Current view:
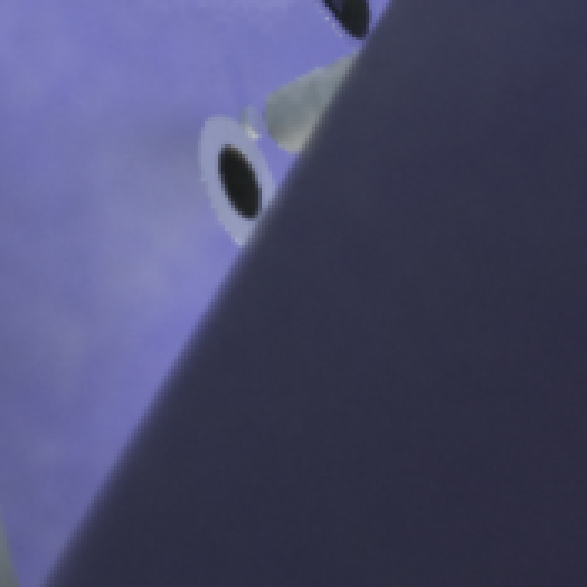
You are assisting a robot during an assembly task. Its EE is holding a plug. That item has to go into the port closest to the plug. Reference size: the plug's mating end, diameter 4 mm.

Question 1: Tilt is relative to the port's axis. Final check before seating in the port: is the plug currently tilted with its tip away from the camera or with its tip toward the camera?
It is tilted with its tip 9° away from the camera.

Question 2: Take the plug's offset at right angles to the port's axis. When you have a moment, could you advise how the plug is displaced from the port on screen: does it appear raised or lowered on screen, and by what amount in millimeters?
Raised, 2.1 mm

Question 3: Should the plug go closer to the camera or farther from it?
Closer

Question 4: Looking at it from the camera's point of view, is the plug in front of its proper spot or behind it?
behind
